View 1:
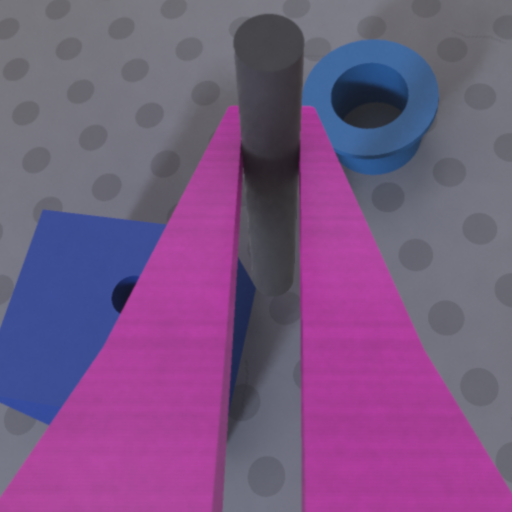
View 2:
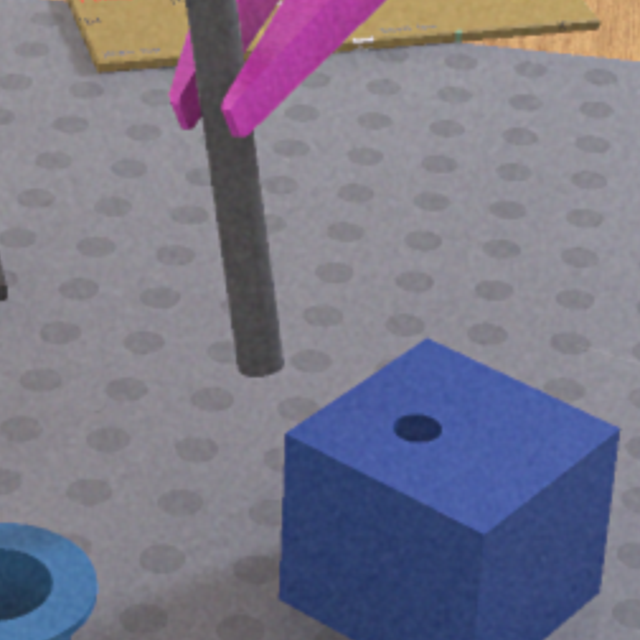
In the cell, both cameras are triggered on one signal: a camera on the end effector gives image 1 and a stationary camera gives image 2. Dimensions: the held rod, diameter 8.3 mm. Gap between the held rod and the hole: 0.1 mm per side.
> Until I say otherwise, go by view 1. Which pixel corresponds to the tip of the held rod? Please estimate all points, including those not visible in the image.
(273, 276)

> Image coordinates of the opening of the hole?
(131, 295)

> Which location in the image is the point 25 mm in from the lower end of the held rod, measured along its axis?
(272, 226)

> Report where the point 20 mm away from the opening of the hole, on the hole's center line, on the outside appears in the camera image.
(96, 260)

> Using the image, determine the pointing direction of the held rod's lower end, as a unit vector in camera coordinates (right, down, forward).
[-0.02, 0.50, 0.87]

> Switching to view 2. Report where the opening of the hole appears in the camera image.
(417, 428)

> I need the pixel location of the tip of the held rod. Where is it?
(260, 365)

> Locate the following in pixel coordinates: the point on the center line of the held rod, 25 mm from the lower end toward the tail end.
(243, 237)

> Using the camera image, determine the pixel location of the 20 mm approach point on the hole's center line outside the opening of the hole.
(424, 330)

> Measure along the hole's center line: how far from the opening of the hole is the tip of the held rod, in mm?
3 mm

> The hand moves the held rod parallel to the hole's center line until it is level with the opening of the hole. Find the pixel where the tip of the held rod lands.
(260, 380)

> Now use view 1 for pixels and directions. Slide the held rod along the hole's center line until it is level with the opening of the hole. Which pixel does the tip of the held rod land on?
(275, 281)

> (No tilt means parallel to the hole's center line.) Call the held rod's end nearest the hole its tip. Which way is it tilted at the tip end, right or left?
left

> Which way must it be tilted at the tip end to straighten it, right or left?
right

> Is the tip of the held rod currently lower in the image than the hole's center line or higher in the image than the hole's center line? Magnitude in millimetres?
1 mm higher

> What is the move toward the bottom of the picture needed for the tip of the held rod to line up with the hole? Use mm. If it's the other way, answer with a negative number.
1

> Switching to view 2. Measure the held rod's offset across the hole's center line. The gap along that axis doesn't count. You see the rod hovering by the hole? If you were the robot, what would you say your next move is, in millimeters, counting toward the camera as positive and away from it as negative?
+12 mm

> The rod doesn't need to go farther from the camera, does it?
No, it doesn't.

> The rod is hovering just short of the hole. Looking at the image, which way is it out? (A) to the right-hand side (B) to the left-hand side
B

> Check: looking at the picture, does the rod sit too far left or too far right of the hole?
Too far left
